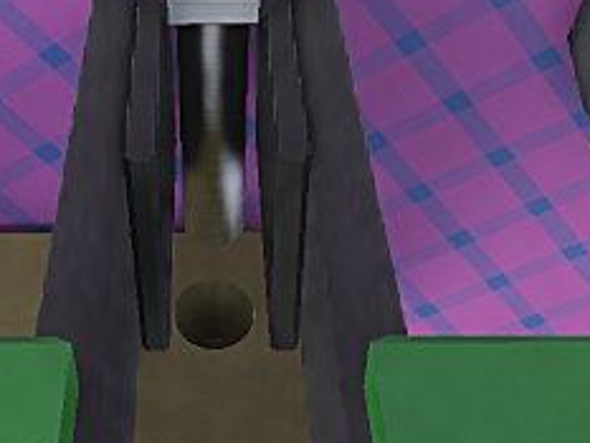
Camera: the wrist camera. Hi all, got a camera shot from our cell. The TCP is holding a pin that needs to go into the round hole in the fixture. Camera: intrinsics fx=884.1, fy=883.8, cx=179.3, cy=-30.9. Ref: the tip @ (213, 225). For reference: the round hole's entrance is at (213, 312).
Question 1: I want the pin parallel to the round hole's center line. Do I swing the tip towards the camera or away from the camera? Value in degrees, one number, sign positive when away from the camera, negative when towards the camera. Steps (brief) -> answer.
Tip at (213, 225)
20 mm back along its center line: (213, 73)
If it were straight, that would be at (210, 73)
The difference has a component of 0.4 px away from the camera
At about 7.54 px/mm, that's 0.4 / 7.54 = 0.1 mm
Its tail end leans asin(0.1 / 20) = 0° that way
=> 0
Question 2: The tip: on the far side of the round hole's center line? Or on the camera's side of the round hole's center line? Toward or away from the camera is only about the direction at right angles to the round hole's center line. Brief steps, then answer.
Tip at (213, 225), round hole at (213, 312)
Gap along the axis ≈ 8.3 mm
Pushed straight in, it lands at (214, 277)
Its miss has a component of 35.4 px away from the camera
Scale that way ≈ 8.36 px/mm
Offset = 35.4 / 8.36 = 4.2 mm
=> far side
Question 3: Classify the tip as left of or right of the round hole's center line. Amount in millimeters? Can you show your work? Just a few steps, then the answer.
Tip at (213, 225), round hole at (213, 312)
Gap along the axis ≈ 8.3 mm
Pushed straight in, it lands at (214, 277)
Its miss has a component of 2.0 px right
Scale that way ≈ 9.65 px/mm
Offset = 2.0 / 9.65 = 0.2 mm
=> right, 0.2 mm
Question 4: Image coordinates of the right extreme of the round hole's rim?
(254, 312)
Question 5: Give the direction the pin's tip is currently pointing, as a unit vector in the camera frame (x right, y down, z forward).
[0.02, 0.83, 0.56]
